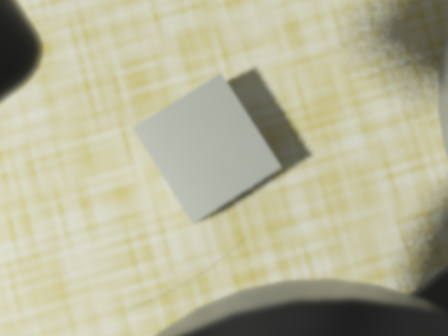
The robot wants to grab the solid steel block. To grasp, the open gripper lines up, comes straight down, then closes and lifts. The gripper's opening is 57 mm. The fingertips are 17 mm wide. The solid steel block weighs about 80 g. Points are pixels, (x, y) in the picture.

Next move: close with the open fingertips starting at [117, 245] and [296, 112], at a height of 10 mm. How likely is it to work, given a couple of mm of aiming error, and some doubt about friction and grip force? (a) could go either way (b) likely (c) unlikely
b
